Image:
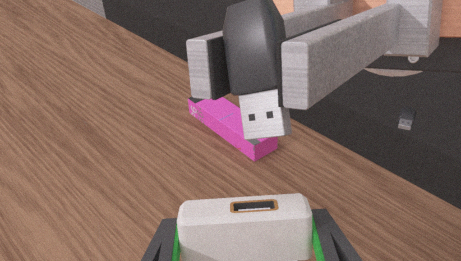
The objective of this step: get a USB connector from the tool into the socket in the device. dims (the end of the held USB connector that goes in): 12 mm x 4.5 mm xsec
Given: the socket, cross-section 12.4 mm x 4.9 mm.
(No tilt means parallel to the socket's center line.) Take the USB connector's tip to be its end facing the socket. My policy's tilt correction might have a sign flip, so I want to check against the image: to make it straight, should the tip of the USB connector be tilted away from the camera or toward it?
The tip should be tilted away from the camera.
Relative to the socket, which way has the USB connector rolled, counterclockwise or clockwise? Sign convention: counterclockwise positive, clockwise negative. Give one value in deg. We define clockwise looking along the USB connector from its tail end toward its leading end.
-32
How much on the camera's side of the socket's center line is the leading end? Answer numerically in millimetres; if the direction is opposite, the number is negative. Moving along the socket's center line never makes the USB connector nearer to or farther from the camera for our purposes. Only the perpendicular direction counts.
10.6
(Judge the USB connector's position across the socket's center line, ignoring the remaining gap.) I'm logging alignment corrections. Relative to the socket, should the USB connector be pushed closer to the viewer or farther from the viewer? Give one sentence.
It should be pushed farther from the viewer.
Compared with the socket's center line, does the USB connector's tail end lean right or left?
left
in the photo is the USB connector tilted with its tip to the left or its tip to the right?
right
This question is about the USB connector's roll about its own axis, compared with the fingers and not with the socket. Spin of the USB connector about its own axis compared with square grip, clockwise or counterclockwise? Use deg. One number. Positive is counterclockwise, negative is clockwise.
-2
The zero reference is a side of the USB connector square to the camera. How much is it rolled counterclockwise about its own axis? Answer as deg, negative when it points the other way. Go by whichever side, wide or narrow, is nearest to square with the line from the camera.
-29
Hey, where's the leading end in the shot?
(268, 137)
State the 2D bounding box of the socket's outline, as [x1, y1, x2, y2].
[233, 200, 275, 211]
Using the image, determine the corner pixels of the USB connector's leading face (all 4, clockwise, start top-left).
(244, 140), (252, 138), (292, 134), (284, 136)
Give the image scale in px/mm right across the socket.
3.3
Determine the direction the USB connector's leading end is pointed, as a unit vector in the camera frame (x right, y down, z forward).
[0.14, 0.99, 0.03]
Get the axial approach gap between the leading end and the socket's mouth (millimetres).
26.0 mm
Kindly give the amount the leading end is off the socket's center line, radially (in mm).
11.7 mm
